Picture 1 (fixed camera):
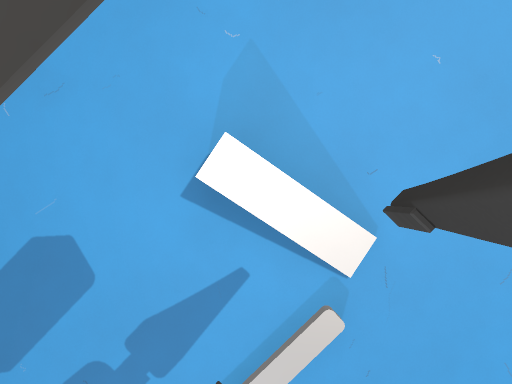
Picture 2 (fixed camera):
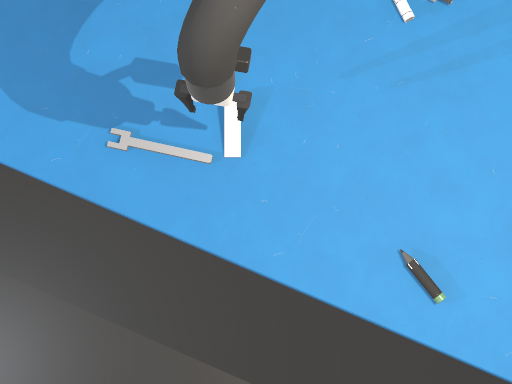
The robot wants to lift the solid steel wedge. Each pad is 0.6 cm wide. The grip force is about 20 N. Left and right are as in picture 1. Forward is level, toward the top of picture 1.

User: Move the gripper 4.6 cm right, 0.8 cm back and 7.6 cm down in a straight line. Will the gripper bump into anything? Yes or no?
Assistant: No
